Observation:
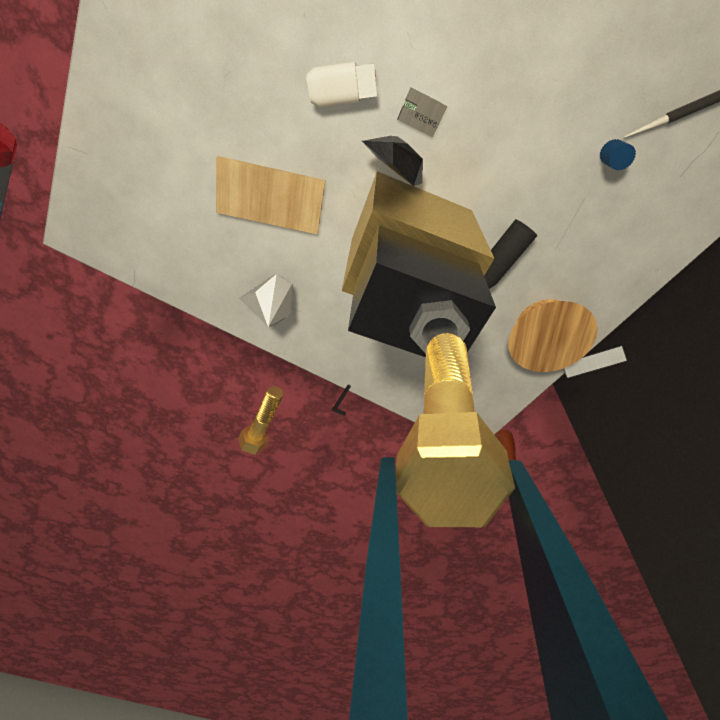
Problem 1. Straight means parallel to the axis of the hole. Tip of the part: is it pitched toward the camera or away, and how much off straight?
Away, 10.9°
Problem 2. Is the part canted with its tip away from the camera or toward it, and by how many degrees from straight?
Tip away from the camera, 10.9°
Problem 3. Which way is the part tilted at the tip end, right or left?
Right
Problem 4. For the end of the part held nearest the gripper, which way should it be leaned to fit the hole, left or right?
right
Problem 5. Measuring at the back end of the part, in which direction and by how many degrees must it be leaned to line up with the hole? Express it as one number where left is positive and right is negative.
-3.1°
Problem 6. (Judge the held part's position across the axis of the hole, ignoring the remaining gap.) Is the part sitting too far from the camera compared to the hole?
No
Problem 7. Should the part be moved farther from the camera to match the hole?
Yes
